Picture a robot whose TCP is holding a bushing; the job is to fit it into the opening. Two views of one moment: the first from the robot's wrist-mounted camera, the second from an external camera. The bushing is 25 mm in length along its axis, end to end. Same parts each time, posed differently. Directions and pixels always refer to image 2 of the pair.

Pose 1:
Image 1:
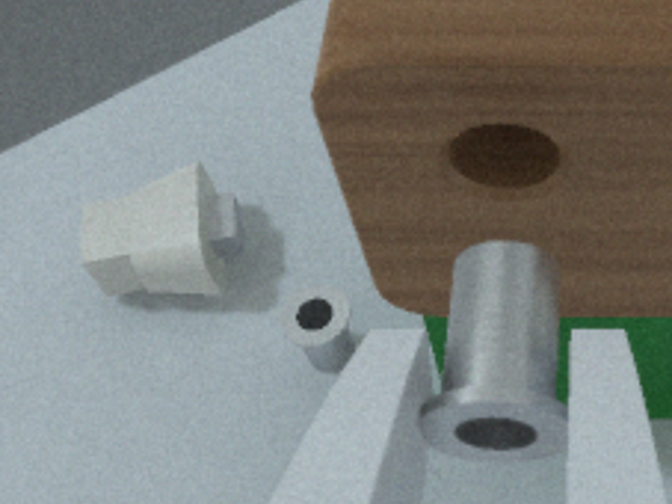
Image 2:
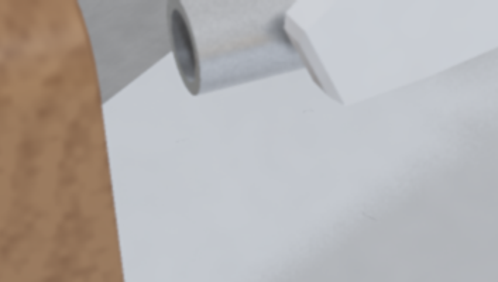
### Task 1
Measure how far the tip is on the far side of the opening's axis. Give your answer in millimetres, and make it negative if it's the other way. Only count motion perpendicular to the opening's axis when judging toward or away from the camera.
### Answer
+1

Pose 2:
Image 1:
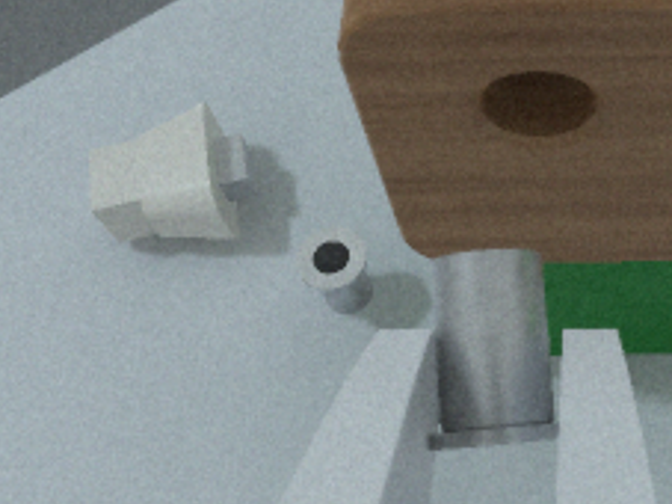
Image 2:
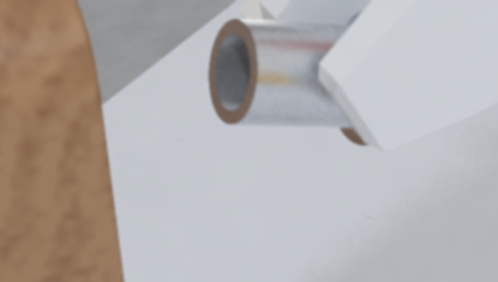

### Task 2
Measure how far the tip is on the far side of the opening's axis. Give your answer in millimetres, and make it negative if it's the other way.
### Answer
-7

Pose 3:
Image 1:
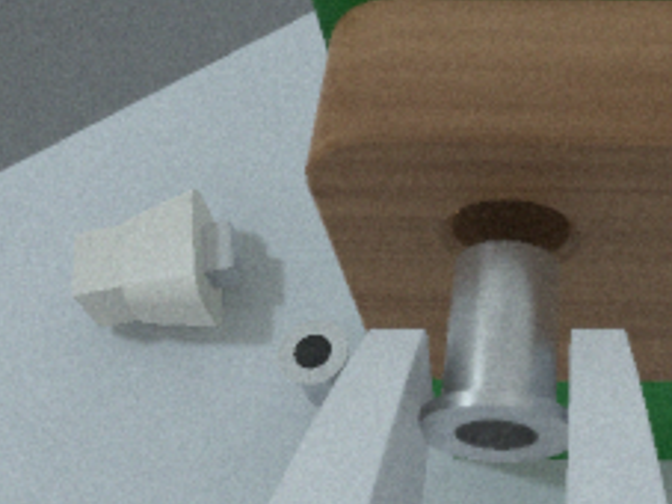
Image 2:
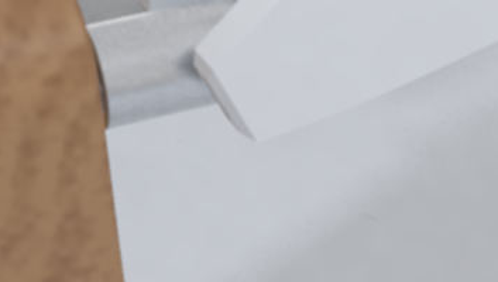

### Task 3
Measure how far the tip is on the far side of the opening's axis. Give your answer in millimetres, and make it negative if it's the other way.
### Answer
0
